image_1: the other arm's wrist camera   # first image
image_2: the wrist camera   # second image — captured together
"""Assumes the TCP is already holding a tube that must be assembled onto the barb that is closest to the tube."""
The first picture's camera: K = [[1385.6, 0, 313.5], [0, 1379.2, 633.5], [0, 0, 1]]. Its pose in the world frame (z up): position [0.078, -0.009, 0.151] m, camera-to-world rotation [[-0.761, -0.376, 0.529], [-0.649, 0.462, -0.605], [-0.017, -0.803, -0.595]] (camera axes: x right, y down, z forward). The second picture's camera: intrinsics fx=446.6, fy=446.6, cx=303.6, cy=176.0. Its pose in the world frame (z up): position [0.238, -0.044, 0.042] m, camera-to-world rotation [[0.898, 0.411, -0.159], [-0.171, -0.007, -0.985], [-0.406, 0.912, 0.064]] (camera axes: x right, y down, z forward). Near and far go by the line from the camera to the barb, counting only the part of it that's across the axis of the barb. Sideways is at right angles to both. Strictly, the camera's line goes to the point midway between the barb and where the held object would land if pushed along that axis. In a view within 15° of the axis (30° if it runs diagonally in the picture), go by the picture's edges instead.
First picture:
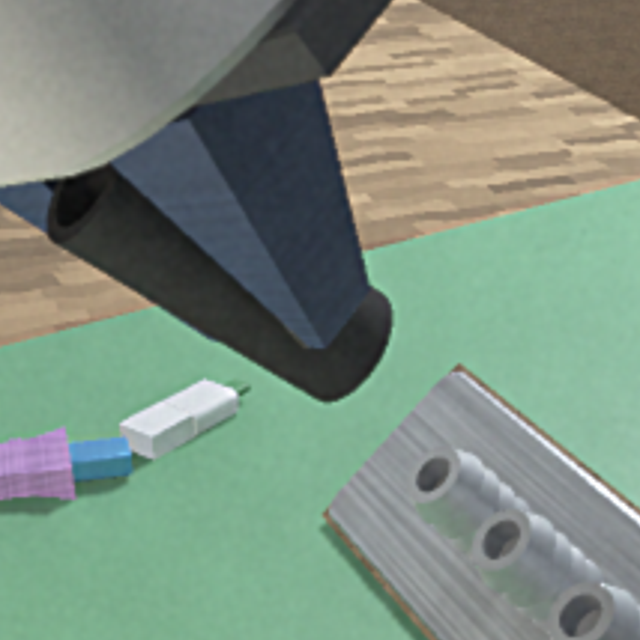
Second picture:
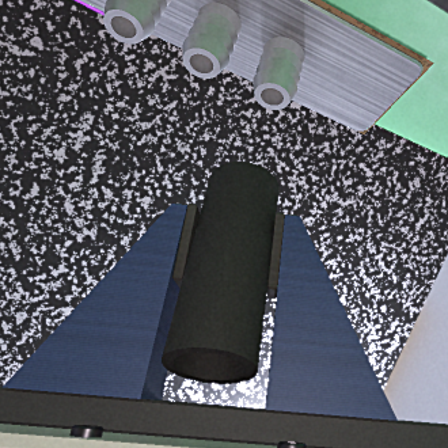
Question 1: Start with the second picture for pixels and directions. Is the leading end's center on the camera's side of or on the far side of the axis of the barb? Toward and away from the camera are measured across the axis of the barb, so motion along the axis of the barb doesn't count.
far side
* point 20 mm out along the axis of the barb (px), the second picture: [258, 145]
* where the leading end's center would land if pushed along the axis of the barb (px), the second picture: [265, 109]
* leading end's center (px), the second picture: [244, 185]
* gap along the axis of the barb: 29.9 mm
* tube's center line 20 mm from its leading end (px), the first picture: [252, 284]
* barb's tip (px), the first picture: [433, 474]
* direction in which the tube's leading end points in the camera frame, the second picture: [0.05, -0.73, 0.69]
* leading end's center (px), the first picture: [349, 347]
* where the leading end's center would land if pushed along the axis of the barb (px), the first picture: [457, 445]
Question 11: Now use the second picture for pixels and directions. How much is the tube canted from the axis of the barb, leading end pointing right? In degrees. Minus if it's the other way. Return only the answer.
-4
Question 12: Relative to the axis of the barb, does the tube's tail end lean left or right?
right
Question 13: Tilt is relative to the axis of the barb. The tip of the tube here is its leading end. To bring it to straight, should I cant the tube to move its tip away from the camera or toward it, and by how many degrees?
Tip toward the camera, 8°
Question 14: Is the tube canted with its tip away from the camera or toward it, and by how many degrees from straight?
Tip away from the camera, 8°
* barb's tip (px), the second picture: [272, 96]
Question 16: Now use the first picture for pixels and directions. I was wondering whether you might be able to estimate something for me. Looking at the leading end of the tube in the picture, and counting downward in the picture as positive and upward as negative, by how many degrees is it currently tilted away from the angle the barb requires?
-8°
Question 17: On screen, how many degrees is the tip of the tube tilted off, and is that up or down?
8°, up
